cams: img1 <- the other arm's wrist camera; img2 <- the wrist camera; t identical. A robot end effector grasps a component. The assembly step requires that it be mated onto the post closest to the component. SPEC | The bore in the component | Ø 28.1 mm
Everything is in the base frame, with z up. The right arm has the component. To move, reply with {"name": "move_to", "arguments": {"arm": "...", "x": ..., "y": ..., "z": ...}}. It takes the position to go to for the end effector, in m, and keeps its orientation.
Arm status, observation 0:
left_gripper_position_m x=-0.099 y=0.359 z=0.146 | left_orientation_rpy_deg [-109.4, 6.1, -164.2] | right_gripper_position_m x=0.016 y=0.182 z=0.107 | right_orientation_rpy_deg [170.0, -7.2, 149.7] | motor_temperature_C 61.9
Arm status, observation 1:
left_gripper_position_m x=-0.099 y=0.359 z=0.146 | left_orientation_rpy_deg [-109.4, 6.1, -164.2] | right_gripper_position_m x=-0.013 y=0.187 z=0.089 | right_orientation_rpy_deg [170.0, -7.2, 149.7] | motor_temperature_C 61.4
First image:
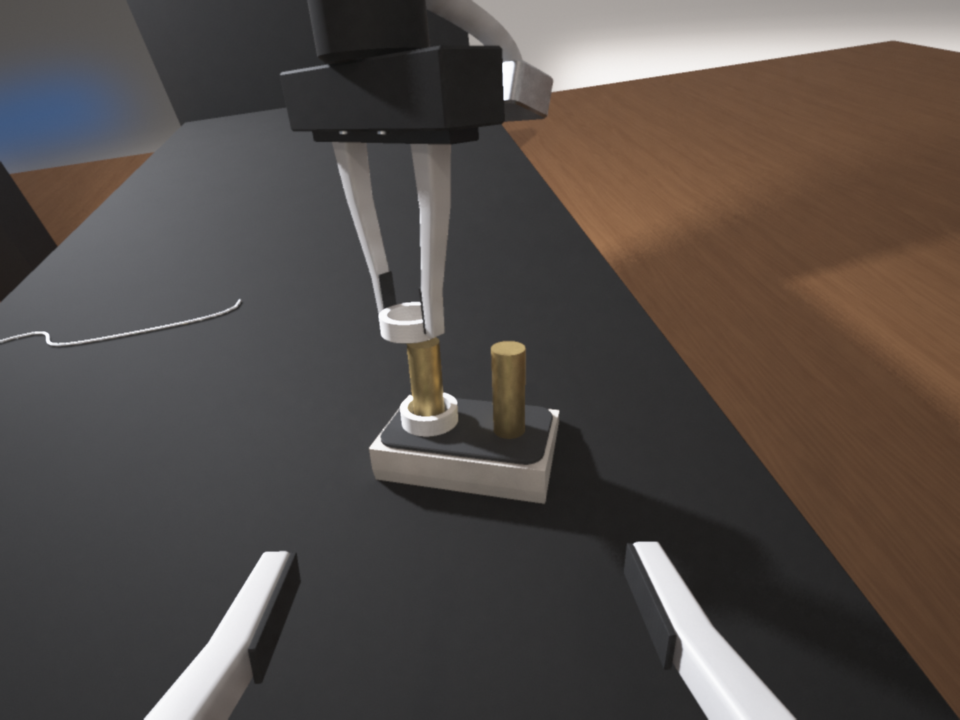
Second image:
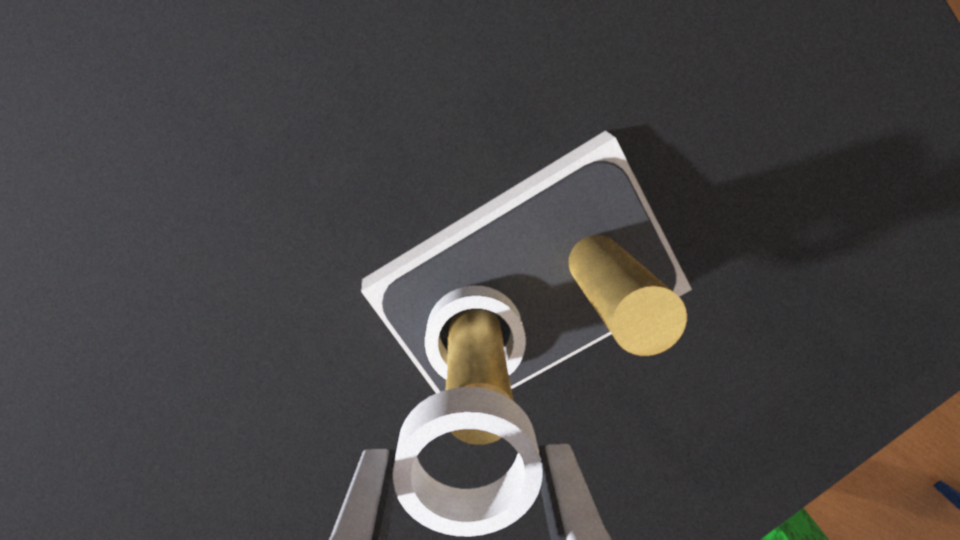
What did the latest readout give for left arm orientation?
[-109.4, 6.1, -164.2]
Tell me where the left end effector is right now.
x=-0.099 y=0.359 z=0.146
